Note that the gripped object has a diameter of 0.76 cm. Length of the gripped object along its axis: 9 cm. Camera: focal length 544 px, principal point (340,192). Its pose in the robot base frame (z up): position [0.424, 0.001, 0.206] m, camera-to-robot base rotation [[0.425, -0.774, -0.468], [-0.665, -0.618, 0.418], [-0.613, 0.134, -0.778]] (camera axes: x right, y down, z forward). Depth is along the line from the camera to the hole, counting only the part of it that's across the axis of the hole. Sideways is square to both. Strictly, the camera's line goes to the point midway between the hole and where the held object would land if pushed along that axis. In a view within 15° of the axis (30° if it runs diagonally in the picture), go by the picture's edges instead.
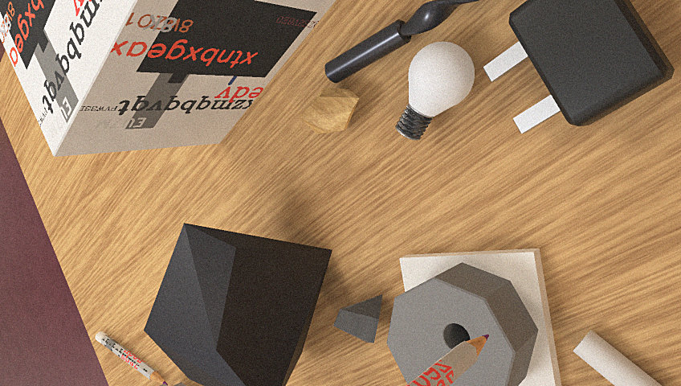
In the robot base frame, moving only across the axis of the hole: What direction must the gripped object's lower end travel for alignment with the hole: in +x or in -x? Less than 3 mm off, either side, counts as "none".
-x

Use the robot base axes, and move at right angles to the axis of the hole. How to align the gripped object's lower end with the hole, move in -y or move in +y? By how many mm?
9 mm +y

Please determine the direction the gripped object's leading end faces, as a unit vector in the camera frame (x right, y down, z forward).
[0.61, -0.13, 0.78]

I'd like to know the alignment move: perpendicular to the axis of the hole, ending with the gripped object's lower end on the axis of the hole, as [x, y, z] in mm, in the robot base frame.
[-18.8, 9.0, 0.0]

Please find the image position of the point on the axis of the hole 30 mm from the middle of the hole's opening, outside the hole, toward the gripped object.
(414,369)

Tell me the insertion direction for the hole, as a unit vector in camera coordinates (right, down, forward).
[0.61, -0.13, 0.78]

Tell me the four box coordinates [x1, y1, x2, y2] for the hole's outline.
[443, 323, 469, 352]

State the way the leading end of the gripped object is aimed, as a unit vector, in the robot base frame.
[0.00, 0.00, -1.00]

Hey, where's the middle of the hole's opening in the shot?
(456,337)

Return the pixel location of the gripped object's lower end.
(488,335)

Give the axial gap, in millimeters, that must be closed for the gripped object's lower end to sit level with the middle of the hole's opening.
14 mm

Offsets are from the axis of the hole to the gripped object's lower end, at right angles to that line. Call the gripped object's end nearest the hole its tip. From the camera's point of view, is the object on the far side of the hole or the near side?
The near side

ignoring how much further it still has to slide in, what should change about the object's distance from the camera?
make it farther

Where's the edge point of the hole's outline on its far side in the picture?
(447,345)

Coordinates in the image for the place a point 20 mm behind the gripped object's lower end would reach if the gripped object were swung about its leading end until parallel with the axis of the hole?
(460,358)

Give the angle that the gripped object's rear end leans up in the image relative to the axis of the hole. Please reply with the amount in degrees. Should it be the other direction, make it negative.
0

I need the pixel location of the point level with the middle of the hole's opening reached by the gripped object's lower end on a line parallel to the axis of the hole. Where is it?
(504,321)
